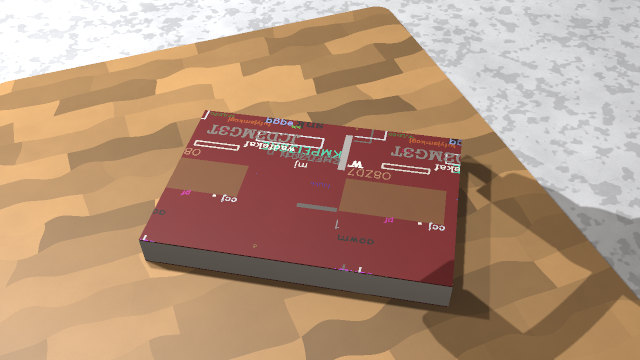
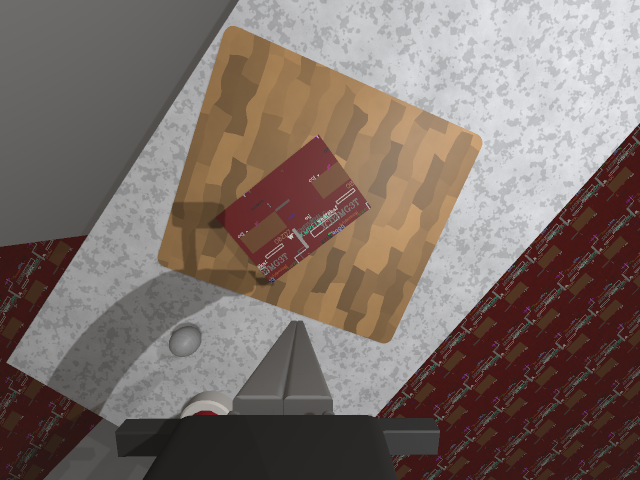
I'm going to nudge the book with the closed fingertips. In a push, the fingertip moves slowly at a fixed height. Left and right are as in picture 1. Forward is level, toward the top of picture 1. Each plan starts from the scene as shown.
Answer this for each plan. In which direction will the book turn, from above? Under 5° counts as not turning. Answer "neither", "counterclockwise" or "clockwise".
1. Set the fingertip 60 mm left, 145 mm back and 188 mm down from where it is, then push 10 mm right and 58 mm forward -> neither
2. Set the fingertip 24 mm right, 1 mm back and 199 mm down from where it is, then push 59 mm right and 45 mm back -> clockwise
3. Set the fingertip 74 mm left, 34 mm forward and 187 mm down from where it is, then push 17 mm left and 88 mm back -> counterclockwise
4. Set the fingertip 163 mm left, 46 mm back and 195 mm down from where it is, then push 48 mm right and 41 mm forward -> clockwise
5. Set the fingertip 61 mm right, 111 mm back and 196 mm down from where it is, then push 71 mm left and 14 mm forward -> clockwise
